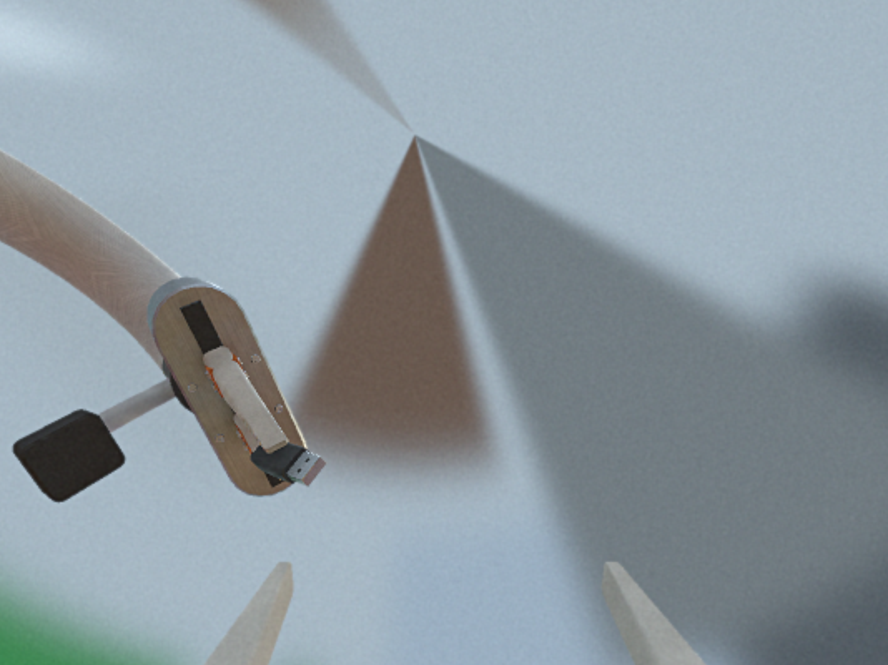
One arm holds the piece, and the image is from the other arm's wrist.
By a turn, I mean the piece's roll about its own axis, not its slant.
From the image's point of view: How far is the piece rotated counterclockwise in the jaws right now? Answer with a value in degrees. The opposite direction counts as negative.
17
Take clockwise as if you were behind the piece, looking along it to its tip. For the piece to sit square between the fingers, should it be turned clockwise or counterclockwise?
counterclockwise
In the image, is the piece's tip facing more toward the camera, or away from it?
toward
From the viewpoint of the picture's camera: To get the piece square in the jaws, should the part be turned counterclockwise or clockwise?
clockwise
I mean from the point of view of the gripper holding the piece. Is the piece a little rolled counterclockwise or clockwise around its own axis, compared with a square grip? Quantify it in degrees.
clockwise, 17 deg
